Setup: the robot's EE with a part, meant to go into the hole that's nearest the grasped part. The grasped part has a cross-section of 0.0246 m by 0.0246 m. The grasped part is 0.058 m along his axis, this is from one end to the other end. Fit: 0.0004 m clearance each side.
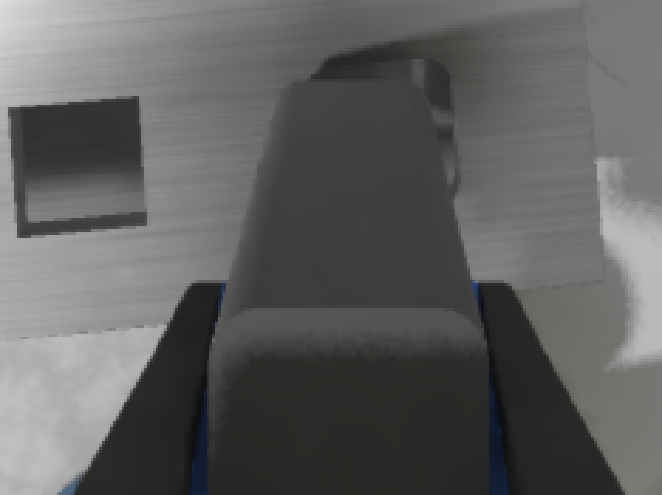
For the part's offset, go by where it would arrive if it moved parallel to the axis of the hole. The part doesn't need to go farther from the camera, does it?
Yes, it does.
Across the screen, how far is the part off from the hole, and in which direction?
5 mm to the left
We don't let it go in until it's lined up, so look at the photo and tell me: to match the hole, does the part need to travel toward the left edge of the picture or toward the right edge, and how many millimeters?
Toward the right edge, 5 mm
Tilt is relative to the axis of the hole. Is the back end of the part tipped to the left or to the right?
left
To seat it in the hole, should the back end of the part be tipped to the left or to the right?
right
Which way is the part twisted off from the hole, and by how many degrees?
Clockwise, 5°
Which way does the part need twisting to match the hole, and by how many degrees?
Counterclockwise, 5°
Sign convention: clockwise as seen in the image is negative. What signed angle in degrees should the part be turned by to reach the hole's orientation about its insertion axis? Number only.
5
